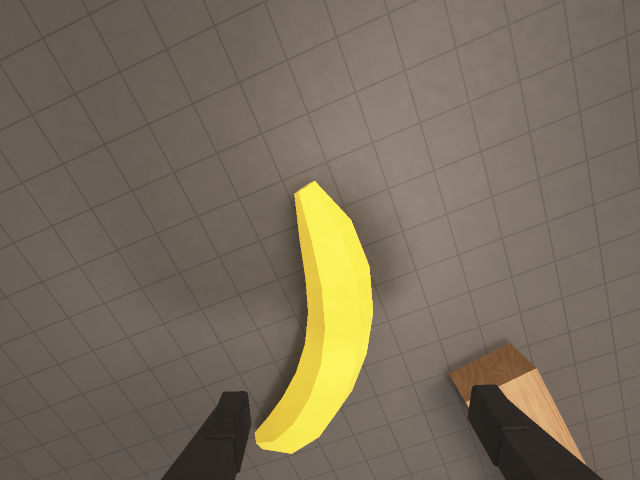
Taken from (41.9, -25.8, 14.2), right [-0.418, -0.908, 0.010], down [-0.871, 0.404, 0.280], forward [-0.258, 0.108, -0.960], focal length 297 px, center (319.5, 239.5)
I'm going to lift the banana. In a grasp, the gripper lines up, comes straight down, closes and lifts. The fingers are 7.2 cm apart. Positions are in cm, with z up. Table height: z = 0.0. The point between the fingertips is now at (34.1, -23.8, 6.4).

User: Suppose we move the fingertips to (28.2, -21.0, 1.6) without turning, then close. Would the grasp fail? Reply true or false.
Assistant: true

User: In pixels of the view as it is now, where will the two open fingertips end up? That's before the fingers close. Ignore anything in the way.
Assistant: (277, 433) and (409, 429)

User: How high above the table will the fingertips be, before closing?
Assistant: 1.6 cm

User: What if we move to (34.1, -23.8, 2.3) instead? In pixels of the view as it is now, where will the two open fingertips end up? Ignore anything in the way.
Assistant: (269, 334) and (425, 330)

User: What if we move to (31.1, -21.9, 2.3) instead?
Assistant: (263, 397) and (409, 393)

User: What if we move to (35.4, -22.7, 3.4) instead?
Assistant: (228, 335) and (401, 331)

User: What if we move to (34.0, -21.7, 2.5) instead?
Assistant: (230, 357) and (385, 353)
